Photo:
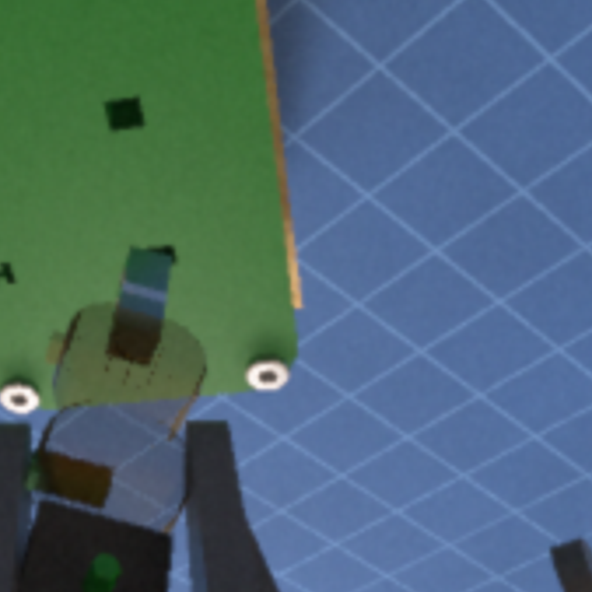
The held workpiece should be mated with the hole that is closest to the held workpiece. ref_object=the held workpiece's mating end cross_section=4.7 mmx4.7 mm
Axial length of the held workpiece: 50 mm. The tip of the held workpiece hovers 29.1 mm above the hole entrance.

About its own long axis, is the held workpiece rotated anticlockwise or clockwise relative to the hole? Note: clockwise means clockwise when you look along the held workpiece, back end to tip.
Clockwise

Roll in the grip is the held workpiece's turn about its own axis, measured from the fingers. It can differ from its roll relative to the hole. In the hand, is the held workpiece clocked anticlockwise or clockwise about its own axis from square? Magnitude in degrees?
Can't tell exactly from this view: probably between 18 degrees clockwise and 10 degrees anticlockwise. I'd look again from closer, or from another side.

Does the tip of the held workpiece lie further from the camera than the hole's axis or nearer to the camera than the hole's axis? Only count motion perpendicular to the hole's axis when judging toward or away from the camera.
Further

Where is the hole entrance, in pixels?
(124, 114)

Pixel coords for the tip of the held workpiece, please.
(146, 265)

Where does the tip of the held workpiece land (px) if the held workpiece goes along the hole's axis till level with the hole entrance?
(151, 123)
